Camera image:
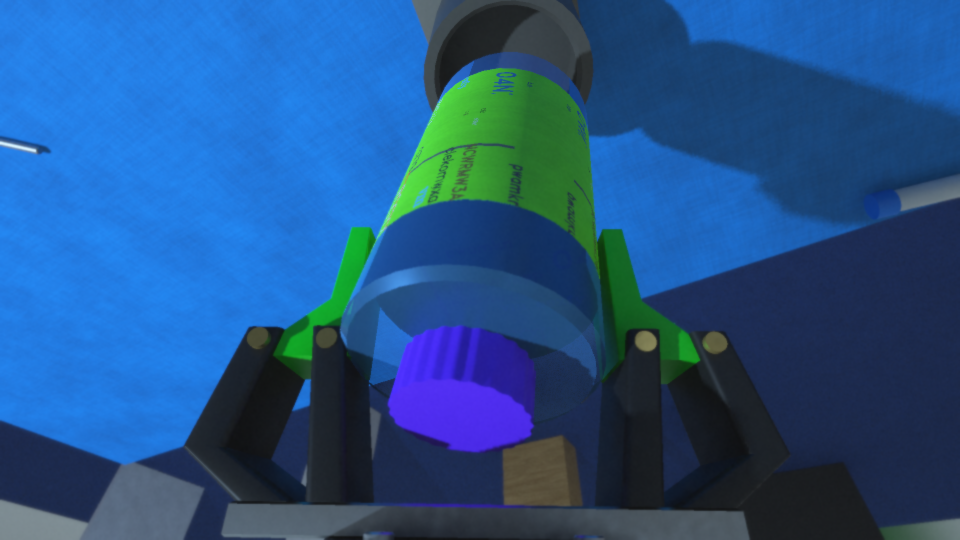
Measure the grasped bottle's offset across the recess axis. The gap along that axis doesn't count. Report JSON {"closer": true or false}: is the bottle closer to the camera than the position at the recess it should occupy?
{"closer": false}

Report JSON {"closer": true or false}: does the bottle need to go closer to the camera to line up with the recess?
{"closer": true}

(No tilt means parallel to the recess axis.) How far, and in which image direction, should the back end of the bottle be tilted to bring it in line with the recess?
6° to the right

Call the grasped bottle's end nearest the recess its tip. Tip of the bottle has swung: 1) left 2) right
2

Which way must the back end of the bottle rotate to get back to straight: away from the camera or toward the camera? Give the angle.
Away from the camera, 2°
